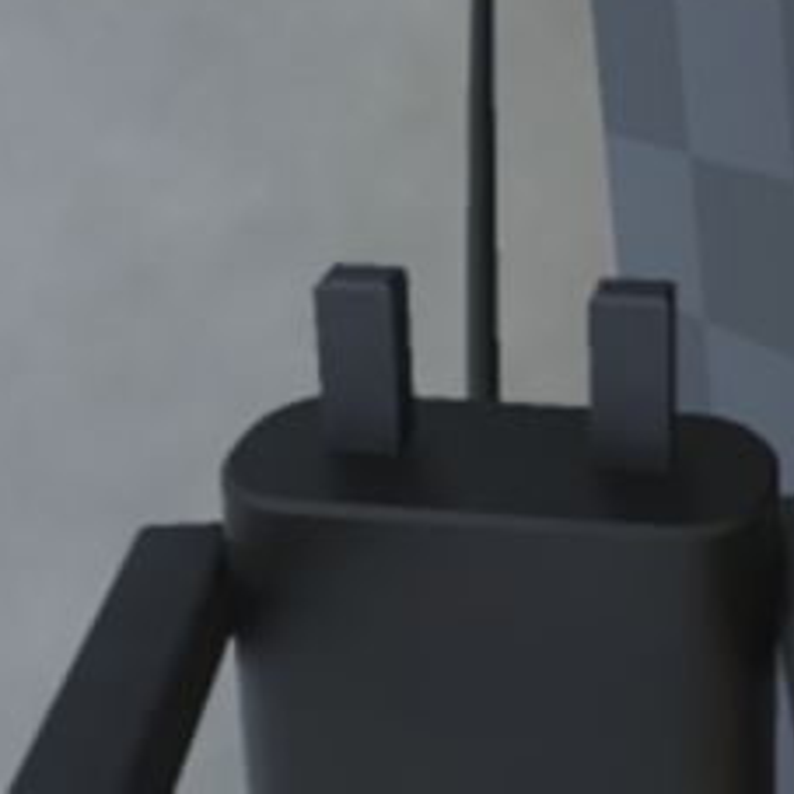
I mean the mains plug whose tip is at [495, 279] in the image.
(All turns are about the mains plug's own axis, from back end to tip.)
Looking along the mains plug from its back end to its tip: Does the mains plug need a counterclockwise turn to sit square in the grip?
No

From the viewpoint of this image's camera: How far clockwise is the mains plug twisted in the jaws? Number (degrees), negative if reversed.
12

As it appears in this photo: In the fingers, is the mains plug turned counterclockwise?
No
